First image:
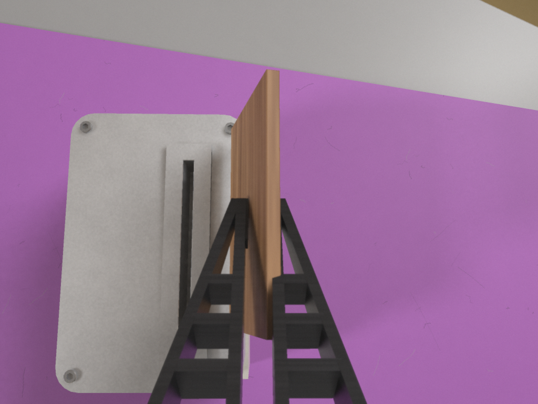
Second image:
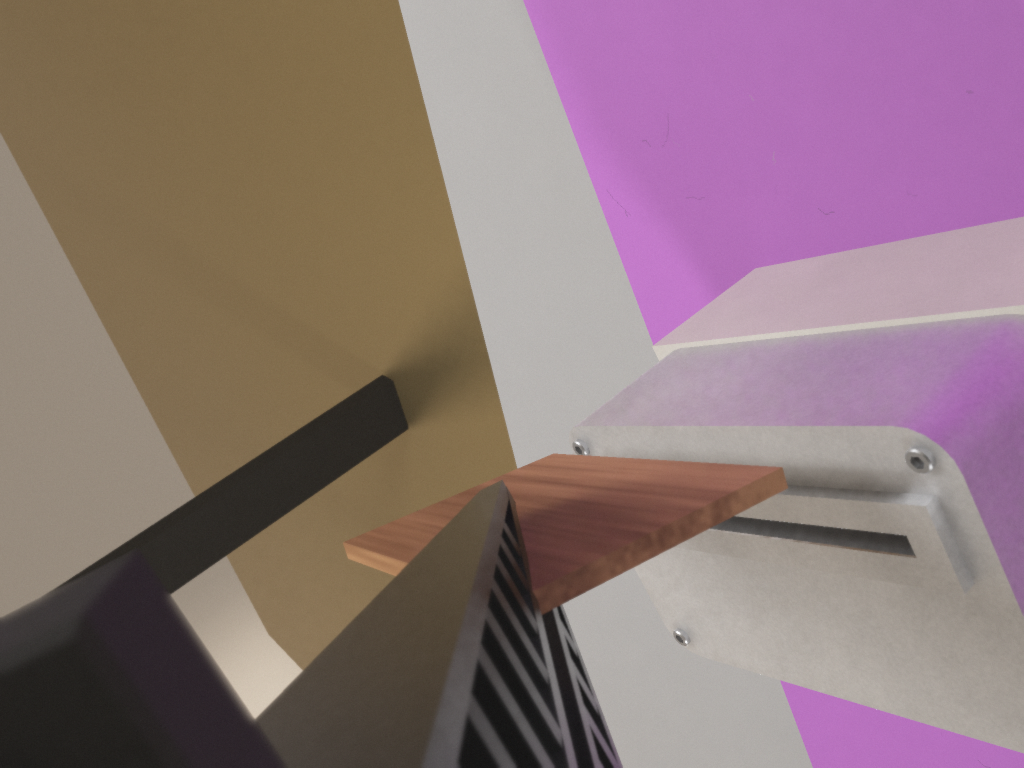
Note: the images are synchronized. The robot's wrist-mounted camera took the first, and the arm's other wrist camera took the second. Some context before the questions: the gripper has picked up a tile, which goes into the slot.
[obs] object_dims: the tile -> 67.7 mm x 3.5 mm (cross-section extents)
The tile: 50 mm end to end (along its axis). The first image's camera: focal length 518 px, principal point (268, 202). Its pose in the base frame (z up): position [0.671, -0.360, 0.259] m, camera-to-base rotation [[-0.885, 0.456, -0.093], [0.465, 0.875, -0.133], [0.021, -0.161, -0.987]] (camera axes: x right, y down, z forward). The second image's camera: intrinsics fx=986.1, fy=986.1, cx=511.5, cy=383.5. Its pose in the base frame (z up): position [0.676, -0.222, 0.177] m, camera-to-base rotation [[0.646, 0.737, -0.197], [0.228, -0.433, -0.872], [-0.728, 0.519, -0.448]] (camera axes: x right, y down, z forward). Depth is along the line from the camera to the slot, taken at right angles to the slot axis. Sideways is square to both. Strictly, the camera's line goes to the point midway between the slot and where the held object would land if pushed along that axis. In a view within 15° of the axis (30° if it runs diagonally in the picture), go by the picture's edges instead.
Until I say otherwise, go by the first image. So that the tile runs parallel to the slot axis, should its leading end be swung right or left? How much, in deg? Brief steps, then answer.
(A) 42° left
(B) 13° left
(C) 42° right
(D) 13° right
Leading end at (235, 225)
50 mm back along its center line: (273, 198)
If it were straight, that would be at (226, 201)
The difference has a component of 47.3 px right
At about 4.08 px/mm, that's 47.3 / 4.08 = 11.6 mm
Its rear end leans asin(11.6 / 50) = 13° that way, so its leading end points left
Answer: D
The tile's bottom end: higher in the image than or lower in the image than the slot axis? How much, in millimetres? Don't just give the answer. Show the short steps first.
Leading end at (235, 225), slot at (185, 255)
Gap along the axis ≈ 7.0 mm
Pushed straight in, it lands at (236, 227)
Its miss has a component of 27.8 px up in the image
Scale that way ≈ 2.86 px/mm
Offset = 27.8 / 2.86 = 9.7 mm
Answer: Higher, 9.7 mm
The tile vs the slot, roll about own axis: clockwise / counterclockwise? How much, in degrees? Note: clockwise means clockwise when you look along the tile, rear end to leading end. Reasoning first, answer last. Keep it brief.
Across its leading end, its midline runs from (234, 328) to (236, 129)
Matched to the slot, that would run from (233, 328) to (236, 129)
So it's rolled about 0°
Answer: 0°
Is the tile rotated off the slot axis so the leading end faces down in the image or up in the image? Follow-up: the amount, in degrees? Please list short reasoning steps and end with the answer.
Leading end at (235, 225)
50 mm back along its center line: (273, 198)
If it were straight, that would be at (226, 201)
The difference has a component of 4.4 px up in the image
At about 4.03 px/mm, that's 4.4 / 4.03 = 1.1 mm
Its rear end leans asin(1.1 / 50) = 1° that way, so its leading end points down in the image
Answer: Down, 1°
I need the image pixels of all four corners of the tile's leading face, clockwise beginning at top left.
(231, 129), (240, 130), (239, 328), (228, 328)
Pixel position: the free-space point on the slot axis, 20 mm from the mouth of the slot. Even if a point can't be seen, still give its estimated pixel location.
(176, 251)
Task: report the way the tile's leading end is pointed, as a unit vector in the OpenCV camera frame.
[-0.25, 0.18, 0.95]
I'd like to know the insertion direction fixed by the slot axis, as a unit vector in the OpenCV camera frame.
[-0.02, 0.16, 0.99]
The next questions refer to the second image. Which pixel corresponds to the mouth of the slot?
(752, 527)
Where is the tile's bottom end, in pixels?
(652, 467)
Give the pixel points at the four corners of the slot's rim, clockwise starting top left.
(634, 505), (905, 536), (914, 556), (641, 520)
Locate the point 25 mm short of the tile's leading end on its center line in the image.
(542, 517)
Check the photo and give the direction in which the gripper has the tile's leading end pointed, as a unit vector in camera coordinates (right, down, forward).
[0.83, -0.31, 0.47]
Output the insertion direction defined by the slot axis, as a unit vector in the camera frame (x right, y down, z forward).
[0.73, -0.52, 0.45]
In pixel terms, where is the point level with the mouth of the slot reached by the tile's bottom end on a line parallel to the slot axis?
(677, 447)
